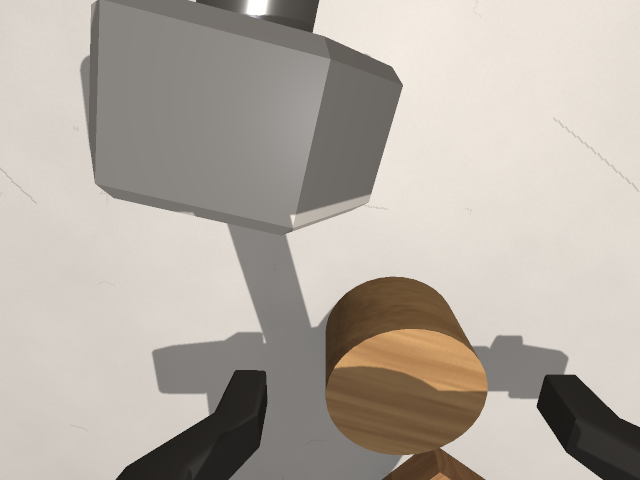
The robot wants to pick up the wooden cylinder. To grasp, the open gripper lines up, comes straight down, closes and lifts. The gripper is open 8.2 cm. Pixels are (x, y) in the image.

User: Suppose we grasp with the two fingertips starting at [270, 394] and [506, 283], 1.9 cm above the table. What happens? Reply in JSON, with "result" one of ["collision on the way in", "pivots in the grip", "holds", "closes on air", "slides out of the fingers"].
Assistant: {"result": "holds"}
